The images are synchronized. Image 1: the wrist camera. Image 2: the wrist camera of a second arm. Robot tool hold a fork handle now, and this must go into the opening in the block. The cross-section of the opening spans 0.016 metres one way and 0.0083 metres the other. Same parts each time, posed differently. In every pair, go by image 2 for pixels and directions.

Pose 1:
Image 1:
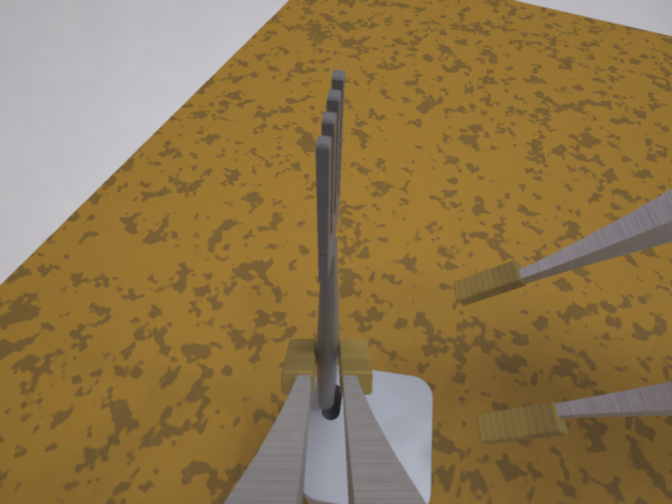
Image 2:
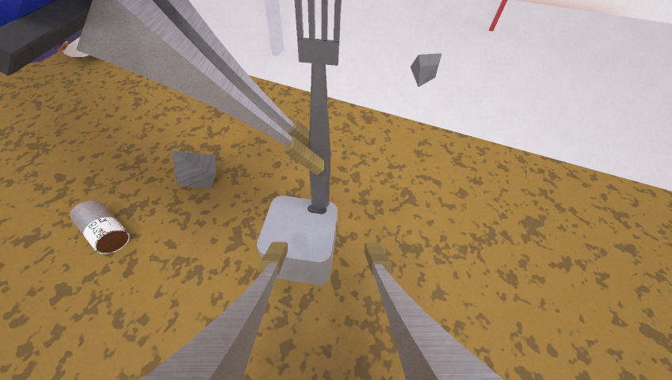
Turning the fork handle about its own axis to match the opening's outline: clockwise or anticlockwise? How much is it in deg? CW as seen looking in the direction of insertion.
0.3 degrees clockwise

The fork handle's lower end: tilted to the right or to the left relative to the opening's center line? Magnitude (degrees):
0.0 degrees

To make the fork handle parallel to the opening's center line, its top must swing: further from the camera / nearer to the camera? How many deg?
0.0 degrees

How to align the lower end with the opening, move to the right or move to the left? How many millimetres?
2.6 mm left
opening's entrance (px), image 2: (317, 209)
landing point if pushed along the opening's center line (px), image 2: (320, 207)

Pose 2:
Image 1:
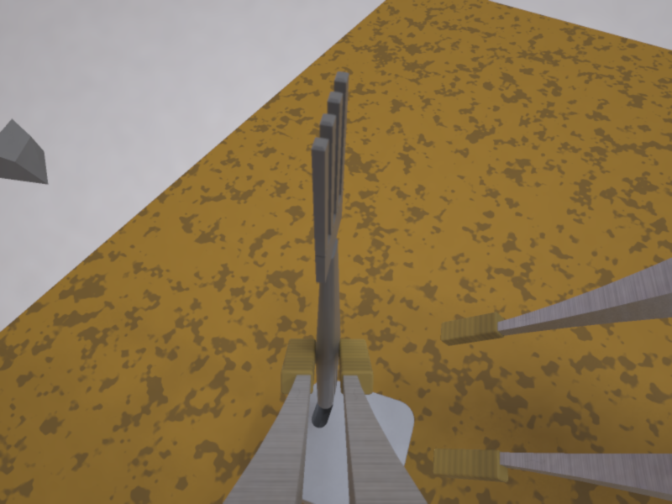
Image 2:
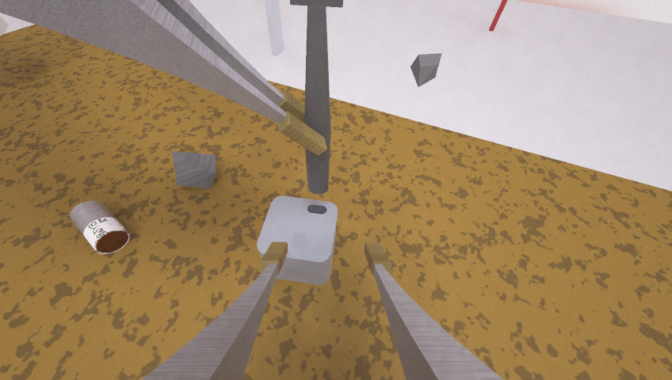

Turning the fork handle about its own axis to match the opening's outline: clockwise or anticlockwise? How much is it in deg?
7.3 degrees clockwise

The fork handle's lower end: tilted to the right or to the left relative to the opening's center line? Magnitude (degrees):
0.4 degrees left

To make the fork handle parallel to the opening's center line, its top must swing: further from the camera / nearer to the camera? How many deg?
3.6 degrees further

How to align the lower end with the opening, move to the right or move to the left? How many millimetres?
1.1 mm left
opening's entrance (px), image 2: (317, 209)
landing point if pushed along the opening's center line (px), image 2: (318, 213)

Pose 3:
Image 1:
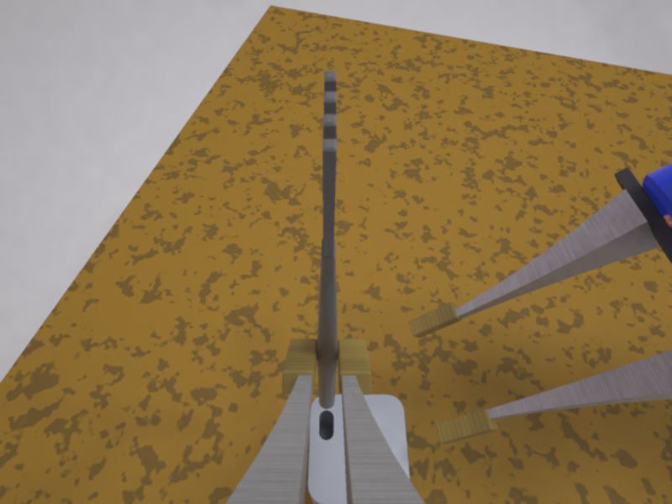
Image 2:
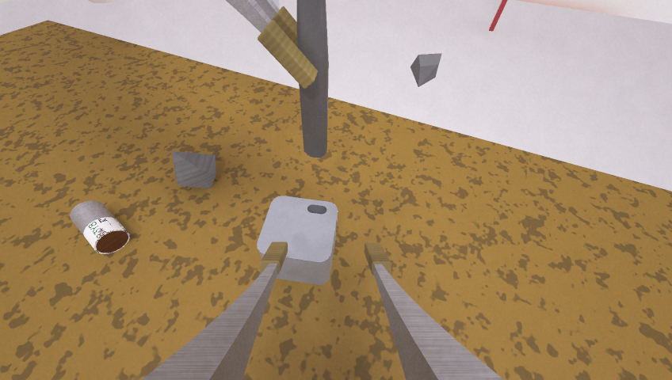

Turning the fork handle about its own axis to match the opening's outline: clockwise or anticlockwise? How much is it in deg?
0.0 degrees

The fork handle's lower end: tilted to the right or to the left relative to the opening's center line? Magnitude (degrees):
0.0 degrees

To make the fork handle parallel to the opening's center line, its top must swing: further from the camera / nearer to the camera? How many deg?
0.0 degrees

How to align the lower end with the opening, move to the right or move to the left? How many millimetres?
0.0 mm
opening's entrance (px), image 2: (317, 209)
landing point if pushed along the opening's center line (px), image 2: (317, 209)
